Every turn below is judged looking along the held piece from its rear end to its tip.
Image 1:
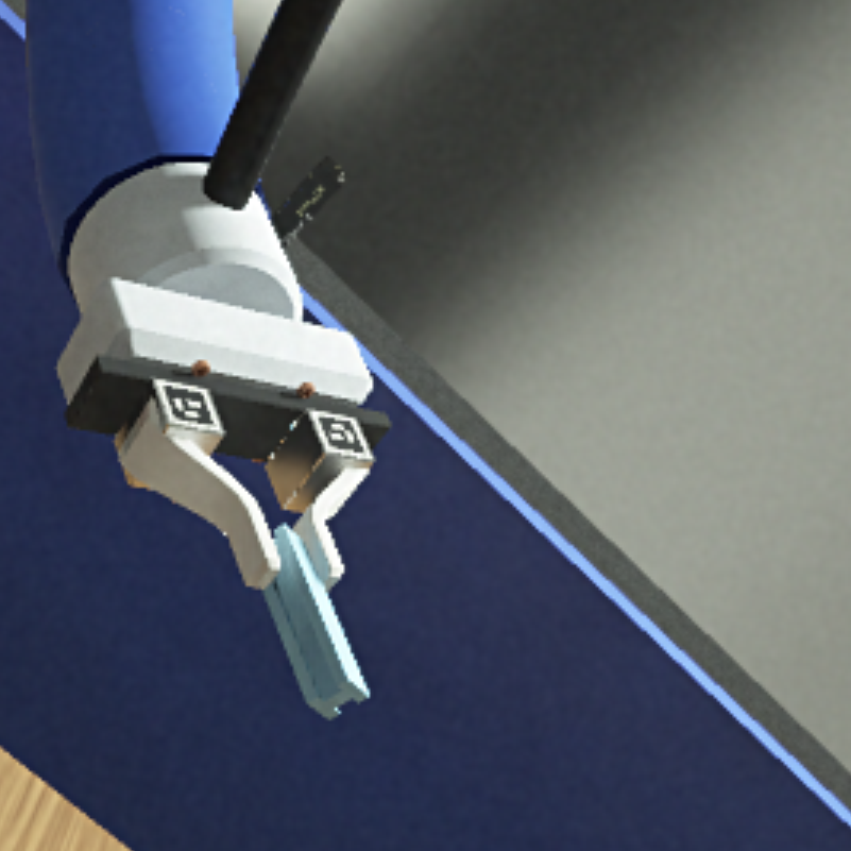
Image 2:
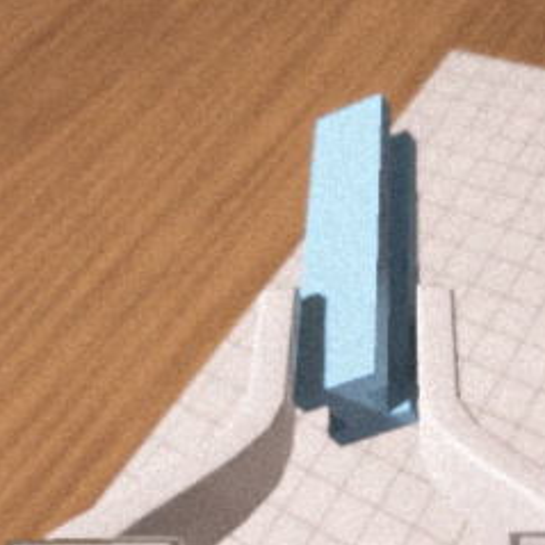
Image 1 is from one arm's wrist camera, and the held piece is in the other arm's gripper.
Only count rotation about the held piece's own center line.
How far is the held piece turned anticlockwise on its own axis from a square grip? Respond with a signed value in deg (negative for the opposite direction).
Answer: 29

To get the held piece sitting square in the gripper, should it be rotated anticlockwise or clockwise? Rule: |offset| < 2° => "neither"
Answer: clockwise
